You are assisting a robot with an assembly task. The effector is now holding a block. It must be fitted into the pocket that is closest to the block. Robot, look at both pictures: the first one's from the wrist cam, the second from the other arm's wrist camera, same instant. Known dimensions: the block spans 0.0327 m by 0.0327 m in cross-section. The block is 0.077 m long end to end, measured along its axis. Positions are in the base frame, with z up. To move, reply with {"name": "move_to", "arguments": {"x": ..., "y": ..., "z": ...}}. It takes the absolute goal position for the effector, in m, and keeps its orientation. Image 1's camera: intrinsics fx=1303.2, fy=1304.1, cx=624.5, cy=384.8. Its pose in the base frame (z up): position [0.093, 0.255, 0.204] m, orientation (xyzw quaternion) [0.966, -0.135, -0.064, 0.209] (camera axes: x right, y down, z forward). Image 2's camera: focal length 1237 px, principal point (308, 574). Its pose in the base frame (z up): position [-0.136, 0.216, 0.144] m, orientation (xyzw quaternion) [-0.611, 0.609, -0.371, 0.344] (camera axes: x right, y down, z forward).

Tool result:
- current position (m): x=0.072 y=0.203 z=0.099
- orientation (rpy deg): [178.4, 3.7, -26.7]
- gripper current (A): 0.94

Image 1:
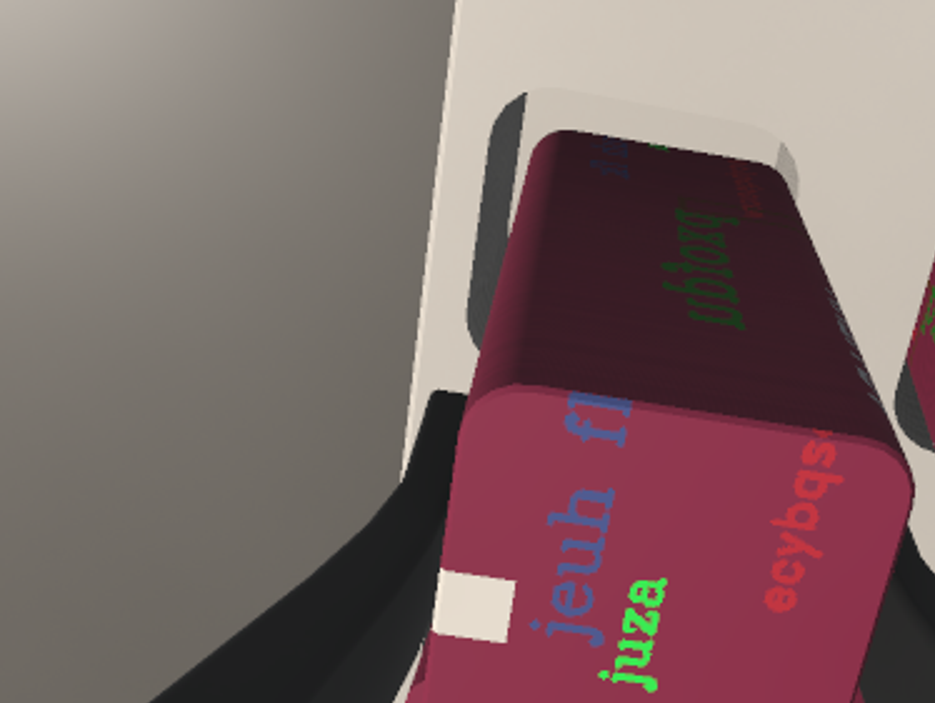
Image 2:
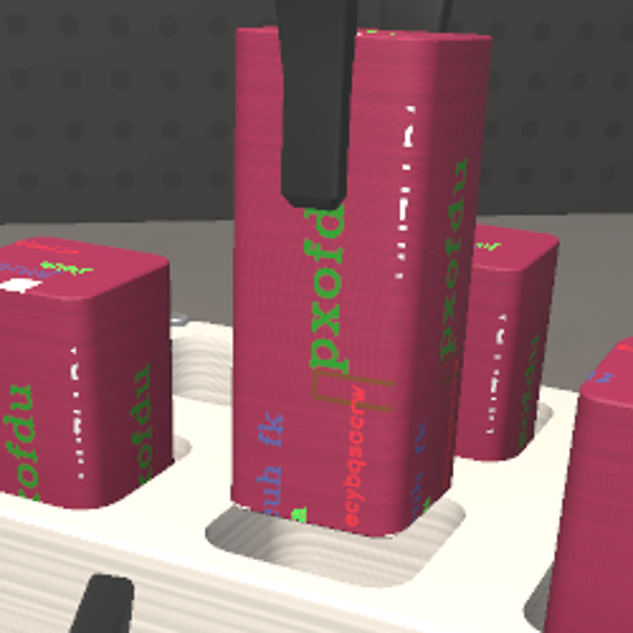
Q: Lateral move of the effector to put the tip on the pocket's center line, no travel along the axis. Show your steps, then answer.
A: Now at x=0.072 y=0.203 z=0.099
Move by x=-0.002 y=0.001 z=0.000
x: 0.072 - 0.002 = 0.070
y: 0.203 + 0.001 = 0.204
z: 0.099 + 0.000 = 0.099
Final answer: {"name": "move_to", "arguments": {"x": 0.070, "y": 0.204, "z": 0.099}}
